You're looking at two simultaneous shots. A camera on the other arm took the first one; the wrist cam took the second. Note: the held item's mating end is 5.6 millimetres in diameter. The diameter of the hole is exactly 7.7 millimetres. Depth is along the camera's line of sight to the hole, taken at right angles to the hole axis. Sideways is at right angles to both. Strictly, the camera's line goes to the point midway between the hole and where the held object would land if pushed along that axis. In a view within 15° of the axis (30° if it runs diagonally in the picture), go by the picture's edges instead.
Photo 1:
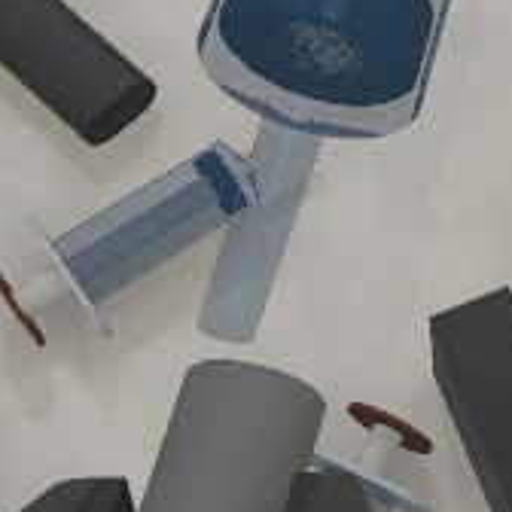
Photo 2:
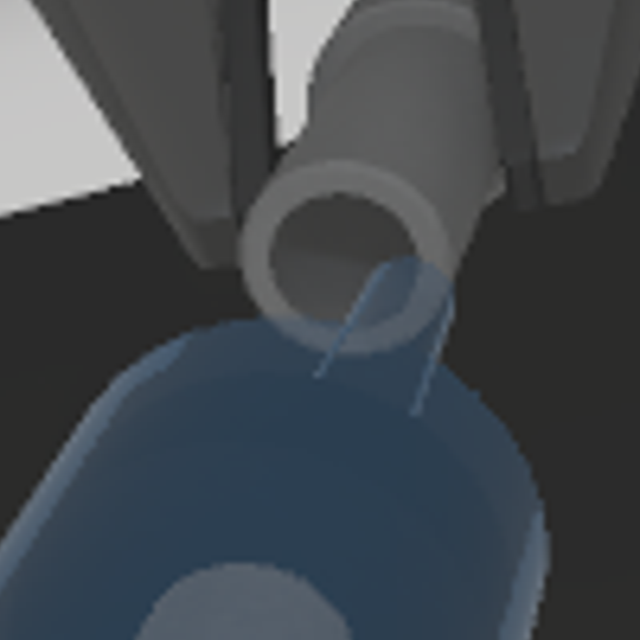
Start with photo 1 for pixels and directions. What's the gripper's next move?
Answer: Shift the held item 3.6 mm to the right and 2.0 mm nearer to the camera. Then push it straight in.
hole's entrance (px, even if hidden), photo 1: (257,385)
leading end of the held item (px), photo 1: (225,332)
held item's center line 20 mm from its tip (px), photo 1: (295,121)
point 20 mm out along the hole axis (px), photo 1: (326,163)
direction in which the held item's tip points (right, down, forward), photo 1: [-0.17, 0.85, -0.49]
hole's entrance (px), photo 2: (344,262)
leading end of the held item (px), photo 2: (410,298)
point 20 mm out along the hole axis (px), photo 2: (250,441)
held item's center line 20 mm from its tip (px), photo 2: (324,488)
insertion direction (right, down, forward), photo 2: [-0.01, -0.31, 0.95]
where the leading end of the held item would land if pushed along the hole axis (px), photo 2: (425,265)
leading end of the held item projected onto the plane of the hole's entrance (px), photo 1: (209,380)
